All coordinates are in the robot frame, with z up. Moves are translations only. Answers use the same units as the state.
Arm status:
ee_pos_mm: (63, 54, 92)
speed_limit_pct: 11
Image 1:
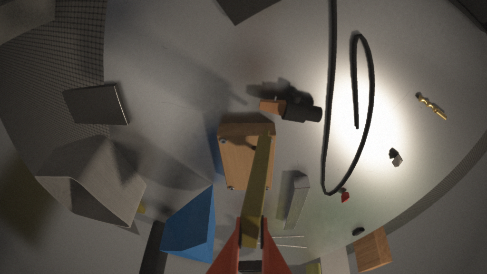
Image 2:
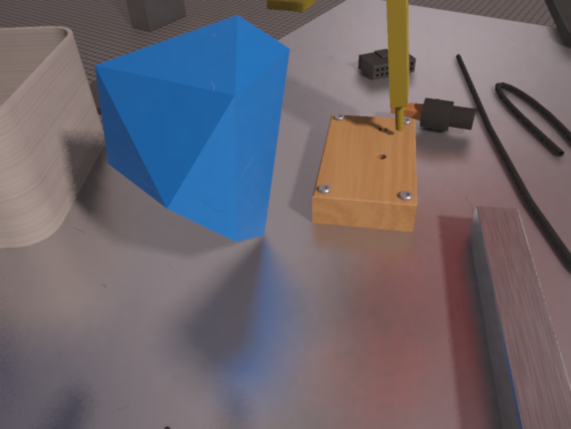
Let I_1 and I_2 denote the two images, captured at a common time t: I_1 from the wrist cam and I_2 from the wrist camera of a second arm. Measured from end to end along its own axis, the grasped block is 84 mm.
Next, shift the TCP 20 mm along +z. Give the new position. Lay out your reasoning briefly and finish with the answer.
Now at (63, 54, 92)
Move by (0, 0, 20)
x: 63 + 0 = 63
y: 54 + 0 = 54
z: 92 + 20 = 112
Final answer: (63, 54, 112)
